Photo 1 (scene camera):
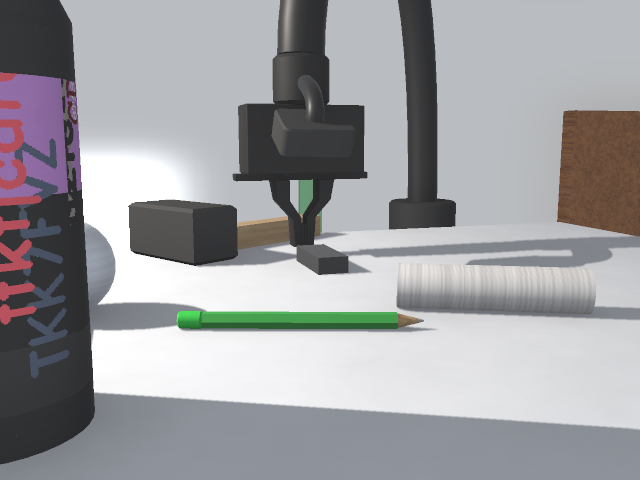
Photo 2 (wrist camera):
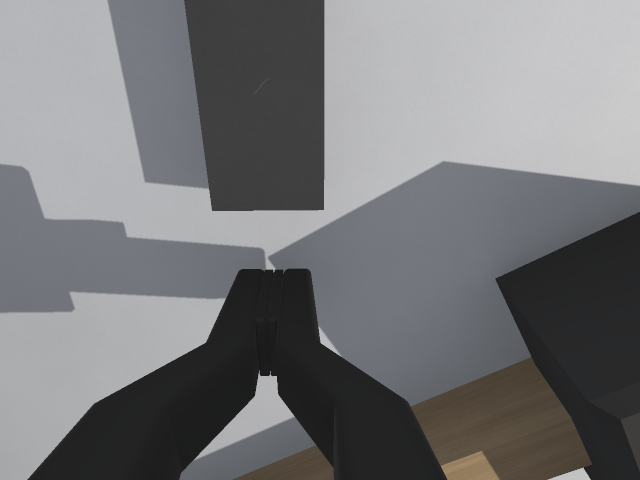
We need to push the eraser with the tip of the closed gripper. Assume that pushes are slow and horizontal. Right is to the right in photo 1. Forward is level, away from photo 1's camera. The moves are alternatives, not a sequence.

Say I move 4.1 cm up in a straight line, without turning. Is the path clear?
Yes.

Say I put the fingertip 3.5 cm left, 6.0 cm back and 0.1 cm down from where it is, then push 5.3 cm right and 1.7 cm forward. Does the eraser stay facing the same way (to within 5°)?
No

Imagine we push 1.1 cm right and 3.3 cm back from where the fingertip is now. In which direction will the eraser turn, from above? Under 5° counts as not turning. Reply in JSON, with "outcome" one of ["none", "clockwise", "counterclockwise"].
{"outcome": "none"}

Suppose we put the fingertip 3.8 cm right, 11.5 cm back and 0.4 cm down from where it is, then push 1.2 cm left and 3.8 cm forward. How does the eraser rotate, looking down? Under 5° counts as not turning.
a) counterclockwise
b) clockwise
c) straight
c

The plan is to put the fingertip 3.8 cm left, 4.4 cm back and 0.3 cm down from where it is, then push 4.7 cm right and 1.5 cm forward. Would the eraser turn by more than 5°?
Yes
